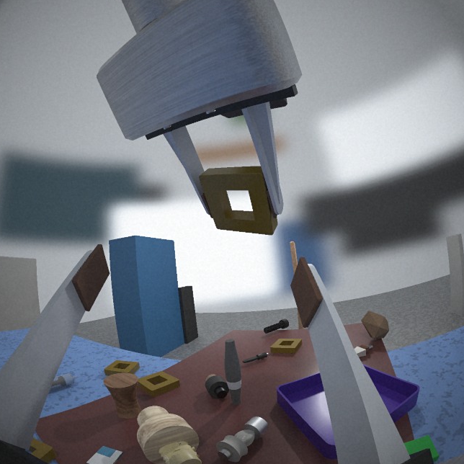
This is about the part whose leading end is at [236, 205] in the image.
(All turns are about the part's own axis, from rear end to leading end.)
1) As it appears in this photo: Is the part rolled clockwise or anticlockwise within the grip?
Clockwise
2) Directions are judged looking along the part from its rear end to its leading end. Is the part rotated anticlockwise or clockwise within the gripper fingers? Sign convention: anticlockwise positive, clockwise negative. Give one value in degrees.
4.7
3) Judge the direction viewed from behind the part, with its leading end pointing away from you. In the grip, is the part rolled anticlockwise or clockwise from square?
Anticlockwise
